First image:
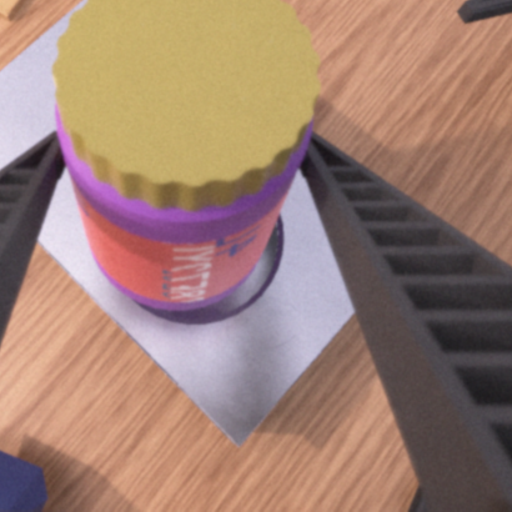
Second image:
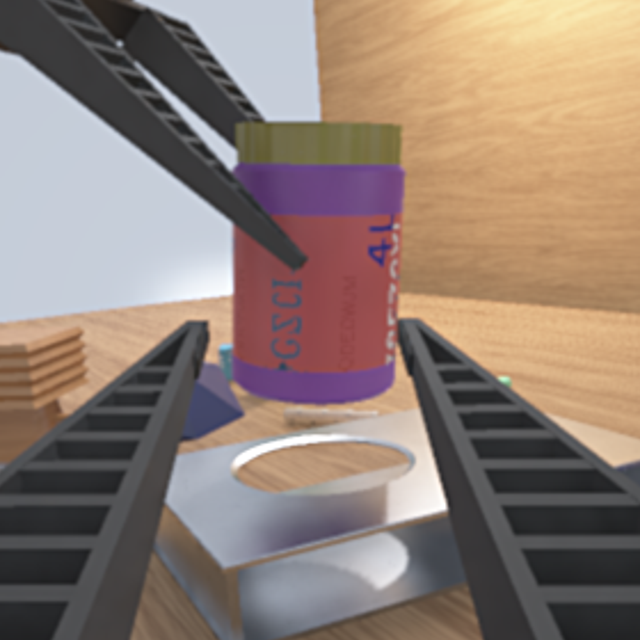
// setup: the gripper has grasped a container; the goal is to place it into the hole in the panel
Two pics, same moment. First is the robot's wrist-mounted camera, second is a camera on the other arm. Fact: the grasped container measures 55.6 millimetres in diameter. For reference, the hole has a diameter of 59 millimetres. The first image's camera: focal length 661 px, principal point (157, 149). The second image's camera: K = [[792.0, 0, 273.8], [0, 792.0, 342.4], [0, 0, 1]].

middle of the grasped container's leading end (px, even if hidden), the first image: (176, 223)
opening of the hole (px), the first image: (193, 232)
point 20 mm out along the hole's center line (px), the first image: (194, 217)
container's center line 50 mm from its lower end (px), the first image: (180, 147)
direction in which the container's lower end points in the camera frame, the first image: [0.00, 0.47, 0.89]
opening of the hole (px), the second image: (322, 462)
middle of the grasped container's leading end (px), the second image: (312, 382)
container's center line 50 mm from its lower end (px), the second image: (316, 236)
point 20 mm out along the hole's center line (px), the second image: (318, 405)
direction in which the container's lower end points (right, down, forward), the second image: [-0.01, 0.97, 0.23]
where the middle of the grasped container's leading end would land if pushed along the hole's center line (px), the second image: (318, 456)
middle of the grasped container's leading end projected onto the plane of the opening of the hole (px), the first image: (176, 242)

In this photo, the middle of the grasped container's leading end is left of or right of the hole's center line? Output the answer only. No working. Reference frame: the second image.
left

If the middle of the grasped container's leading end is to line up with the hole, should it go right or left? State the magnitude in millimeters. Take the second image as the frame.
right, 1 mm

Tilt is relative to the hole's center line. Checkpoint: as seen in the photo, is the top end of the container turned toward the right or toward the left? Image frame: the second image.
right

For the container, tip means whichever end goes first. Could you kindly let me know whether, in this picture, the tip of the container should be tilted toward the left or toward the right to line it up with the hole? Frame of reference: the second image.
The tip should be tilted toward the right.

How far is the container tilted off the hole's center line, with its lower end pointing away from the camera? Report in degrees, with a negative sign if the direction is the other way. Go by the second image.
+4.1

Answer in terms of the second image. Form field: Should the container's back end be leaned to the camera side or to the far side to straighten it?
The back end should be leaned 4.1° to the far side.

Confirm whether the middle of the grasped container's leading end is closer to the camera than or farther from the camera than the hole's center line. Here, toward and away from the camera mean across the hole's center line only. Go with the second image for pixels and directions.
farther

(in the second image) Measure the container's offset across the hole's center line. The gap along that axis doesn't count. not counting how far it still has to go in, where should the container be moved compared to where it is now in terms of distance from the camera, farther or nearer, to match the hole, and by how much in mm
nearer, 7 mm

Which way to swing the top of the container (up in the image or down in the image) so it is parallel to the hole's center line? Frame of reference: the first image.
down

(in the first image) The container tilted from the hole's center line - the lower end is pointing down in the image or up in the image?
down
